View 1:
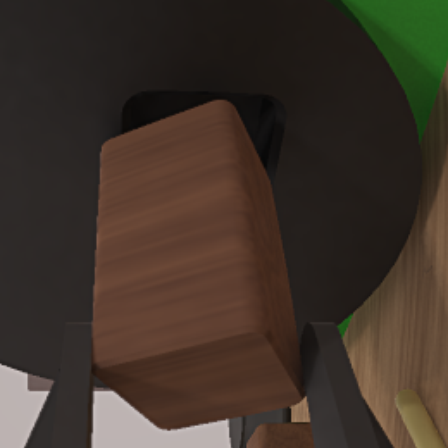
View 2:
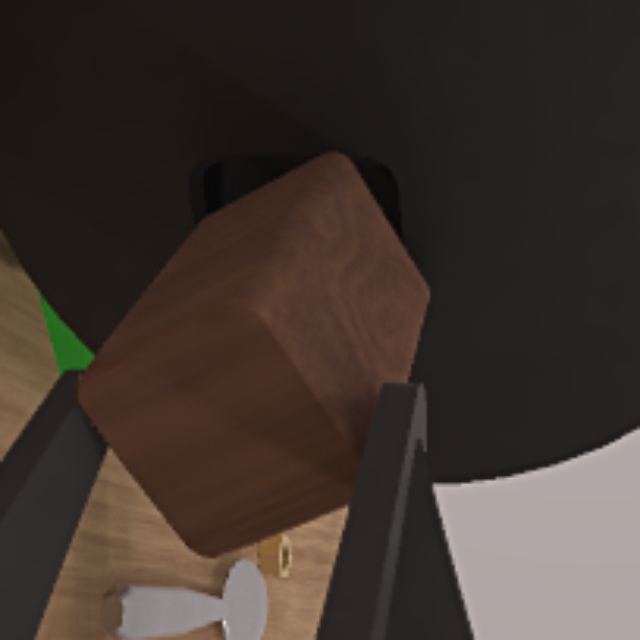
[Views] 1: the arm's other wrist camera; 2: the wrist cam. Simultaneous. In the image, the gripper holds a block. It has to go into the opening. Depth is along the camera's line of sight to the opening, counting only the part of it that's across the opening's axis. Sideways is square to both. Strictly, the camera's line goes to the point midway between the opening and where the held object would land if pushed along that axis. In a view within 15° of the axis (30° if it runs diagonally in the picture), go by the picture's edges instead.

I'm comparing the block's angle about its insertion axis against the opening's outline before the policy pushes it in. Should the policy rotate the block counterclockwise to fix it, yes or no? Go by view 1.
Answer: No.
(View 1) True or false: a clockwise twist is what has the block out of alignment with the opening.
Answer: False
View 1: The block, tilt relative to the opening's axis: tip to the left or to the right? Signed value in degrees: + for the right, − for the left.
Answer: +1.5
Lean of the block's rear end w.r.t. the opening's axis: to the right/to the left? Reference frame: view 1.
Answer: Left
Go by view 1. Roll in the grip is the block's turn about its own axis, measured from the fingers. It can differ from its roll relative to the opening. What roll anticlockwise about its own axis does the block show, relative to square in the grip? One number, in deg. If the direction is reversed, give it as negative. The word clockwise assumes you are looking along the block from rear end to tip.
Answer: +27.5
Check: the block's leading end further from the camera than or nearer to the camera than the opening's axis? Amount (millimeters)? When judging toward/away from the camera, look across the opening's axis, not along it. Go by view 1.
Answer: 0.6 mm nearer
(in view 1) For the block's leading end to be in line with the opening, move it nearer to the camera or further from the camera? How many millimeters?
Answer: 0.6 mm further
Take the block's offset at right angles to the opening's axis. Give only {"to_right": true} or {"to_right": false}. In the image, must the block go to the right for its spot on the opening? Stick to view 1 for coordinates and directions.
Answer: {"to_right": true}
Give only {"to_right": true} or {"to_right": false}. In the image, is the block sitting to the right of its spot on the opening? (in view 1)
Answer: {"to_right": false}
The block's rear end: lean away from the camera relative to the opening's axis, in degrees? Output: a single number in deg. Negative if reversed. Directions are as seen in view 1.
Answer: +6.0
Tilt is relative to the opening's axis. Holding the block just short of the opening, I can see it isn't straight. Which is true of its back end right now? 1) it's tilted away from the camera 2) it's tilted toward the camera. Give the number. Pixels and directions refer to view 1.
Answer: 1
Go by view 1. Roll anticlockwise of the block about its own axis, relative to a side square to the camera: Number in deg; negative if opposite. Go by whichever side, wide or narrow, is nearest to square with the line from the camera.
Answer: +19.6
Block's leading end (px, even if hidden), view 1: [189, 165]
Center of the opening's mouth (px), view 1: [201, 159]
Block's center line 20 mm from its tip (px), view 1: [195, 244]
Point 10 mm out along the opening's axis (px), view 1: [205, 191]
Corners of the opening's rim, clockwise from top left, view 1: [130, 98], [280, 102], [259, 213], [129, 211]
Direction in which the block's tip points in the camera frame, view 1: [0.01, -0.85, 0.53]
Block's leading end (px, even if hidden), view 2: [312, 262]
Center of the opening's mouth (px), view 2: [299, 253]
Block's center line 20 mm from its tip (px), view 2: [280, 325]
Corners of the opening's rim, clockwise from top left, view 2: [195, 166], [385, 166], [400, 335], [223, 331]
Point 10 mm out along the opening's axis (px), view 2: [283, 289]
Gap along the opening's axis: 2.3 mm
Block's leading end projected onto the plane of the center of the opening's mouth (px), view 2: [316, 254]
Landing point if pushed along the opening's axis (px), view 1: [188, 158]
